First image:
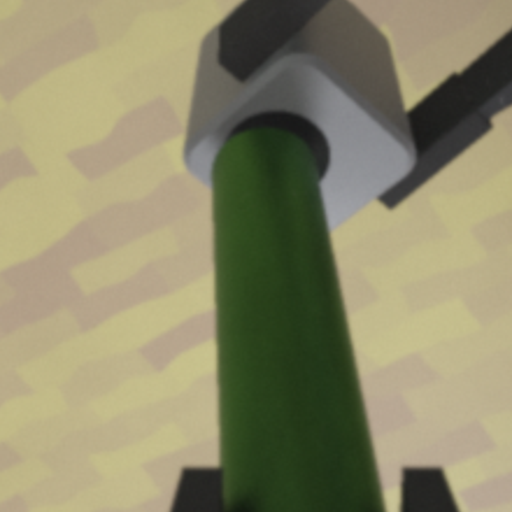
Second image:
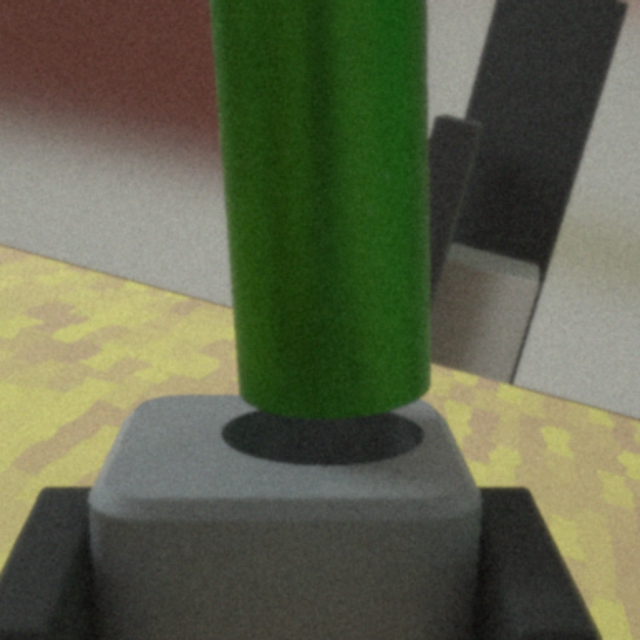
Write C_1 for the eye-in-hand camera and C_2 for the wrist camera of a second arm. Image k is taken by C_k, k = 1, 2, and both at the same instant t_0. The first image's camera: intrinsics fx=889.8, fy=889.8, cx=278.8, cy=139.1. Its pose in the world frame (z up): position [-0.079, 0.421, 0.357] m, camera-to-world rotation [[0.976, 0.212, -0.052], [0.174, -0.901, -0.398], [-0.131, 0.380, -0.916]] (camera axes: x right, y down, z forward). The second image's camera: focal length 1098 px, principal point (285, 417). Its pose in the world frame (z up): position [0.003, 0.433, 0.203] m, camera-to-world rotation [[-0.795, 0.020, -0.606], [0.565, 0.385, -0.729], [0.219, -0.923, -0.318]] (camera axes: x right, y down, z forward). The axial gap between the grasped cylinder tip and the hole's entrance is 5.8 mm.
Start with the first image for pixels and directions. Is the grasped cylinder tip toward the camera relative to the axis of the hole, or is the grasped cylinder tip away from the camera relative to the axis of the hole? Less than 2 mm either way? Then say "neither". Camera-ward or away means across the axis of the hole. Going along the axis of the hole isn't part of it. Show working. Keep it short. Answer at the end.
The first image: leading end at (263, 172), hole at (276, 157)
The second image: leading end at (334, 385), hole at (322, 432)
Let g be the gap along the axis, d the offset away from the first image's camera, and s the offset to the right in the first image
s ≈ -3.1 mm
In the first image it looks 3.8 mm out along the axis: 0.56 g + 0.83 d + 0.01 s = 3.8
In the second image it looks 6.4 mm out along the axis: 0.95 g + 0.21 d - 0.22 s = 6.4
Solving: g = 5.9 mm, d = 0.7 mm
Answer: neither
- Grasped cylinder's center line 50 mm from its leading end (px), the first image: (280, 317)
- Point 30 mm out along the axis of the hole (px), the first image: (276, 232)
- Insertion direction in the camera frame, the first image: [0.00, -0.54, 0.84]
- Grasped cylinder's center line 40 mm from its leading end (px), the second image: (321, 75)
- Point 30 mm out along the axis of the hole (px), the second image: (324, 205)
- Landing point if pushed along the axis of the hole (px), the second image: (333, 426)
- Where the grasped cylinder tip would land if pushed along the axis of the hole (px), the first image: (264, 159)
